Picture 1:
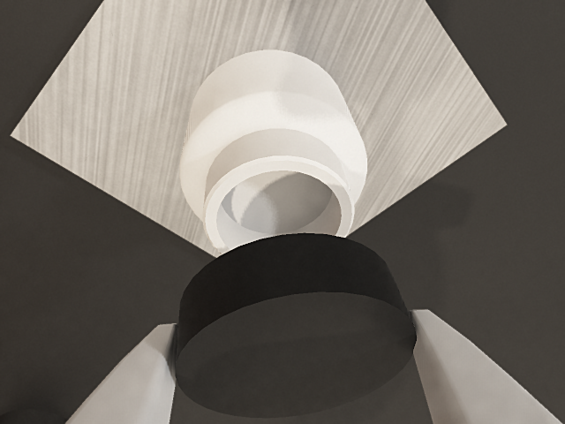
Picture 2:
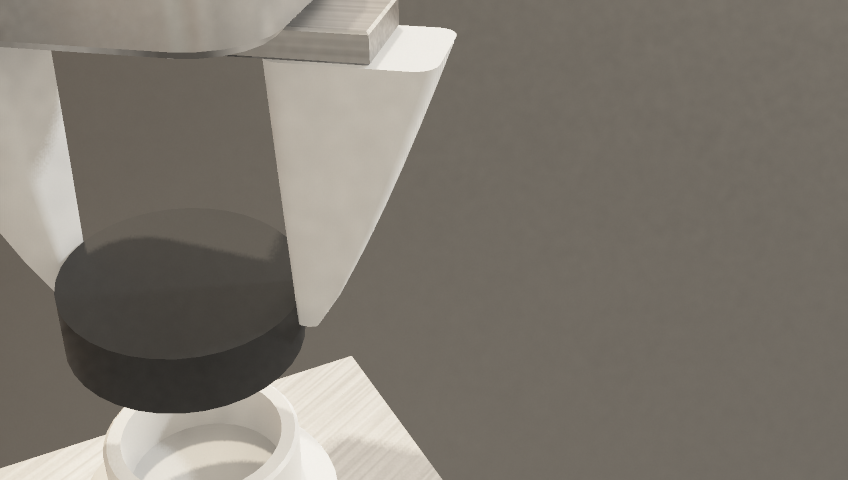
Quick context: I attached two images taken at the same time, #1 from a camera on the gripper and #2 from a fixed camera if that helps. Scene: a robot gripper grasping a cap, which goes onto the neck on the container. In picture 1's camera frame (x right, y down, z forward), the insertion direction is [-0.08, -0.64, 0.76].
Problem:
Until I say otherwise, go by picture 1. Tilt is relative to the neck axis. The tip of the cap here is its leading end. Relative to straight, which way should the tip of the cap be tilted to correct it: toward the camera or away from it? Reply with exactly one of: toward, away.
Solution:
away

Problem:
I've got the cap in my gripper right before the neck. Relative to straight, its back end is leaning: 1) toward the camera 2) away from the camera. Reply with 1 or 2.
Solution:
2

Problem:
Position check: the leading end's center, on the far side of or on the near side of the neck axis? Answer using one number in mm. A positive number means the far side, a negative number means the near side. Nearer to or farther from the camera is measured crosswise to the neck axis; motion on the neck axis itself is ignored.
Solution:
0.1

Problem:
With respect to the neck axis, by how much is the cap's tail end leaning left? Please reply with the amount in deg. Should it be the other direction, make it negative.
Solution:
-3
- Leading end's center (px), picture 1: (288, 308)
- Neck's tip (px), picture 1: (279, 222)
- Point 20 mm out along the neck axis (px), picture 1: (284, 272)
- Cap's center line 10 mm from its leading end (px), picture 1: (295, 345)
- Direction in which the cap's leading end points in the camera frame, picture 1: [-0.13, -0.66, 0.74]
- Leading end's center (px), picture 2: (187, 329)
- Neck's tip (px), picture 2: (202, 432)
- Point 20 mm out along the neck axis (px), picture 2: (193, 368)
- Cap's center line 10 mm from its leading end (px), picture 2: (184, 294)
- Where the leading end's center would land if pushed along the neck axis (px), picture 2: (202, 432)
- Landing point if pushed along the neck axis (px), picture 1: (279, 222)

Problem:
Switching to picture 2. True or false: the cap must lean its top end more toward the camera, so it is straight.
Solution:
False
